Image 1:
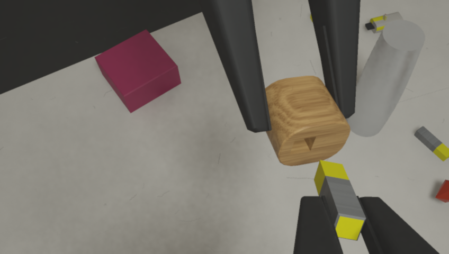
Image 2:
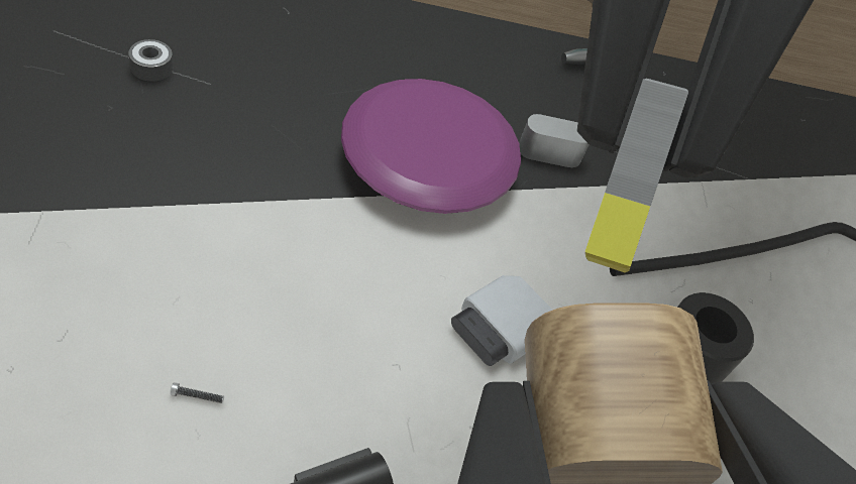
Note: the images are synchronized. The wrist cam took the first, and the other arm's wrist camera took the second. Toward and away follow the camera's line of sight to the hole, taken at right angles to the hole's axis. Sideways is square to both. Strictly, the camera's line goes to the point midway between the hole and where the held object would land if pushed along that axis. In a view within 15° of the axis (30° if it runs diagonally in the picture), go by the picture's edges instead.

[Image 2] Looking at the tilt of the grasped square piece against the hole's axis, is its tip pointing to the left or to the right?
left
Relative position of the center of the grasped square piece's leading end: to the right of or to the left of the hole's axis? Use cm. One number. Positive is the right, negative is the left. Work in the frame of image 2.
-0.39
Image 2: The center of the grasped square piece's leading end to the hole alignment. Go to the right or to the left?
right
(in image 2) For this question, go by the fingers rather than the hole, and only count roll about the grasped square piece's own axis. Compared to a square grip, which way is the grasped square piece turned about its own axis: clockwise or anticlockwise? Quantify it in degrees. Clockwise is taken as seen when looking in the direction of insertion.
11 degrees clockwise
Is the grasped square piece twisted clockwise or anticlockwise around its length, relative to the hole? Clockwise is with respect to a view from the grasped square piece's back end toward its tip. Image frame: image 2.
clockwise
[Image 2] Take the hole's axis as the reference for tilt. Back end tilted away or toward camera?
toward
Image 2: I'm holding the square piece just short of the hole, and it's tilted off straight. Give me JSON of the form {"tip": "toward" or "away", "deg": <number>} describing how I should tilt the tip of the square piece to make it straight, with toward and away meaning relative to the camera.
{"tip": "toward", "deg": 21}
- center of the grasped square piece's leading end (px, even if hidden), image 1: (327, 171)
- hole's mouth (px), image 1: (302, 145)
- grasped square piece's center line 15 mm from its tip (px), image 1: (337, 197)
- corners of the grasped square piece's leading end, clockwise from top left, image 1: (320, 160), (340, 164), (334, 181), (315, 177)
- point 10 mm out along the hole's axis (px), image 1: (315, 170)
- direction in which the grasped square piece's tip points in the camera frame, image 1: [0.04, -0.40, 0.92]
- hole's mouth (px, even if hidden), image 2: (640, 328)
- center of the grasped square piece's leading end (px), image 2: (606, 264)
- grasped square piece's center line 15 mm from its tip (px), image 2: (636, 174)
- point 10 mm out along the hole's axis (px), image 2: (632, 269)
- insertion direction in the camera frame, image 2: [0.00, 0.87, -0.49]
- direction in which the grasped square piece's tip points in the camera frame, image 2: [-0.33, 0.94, -0.06]
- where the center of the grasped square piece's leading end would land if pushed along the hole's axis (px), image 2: (613, 329)
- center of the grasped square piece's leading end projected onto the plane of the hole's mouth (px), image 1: (313, 144)
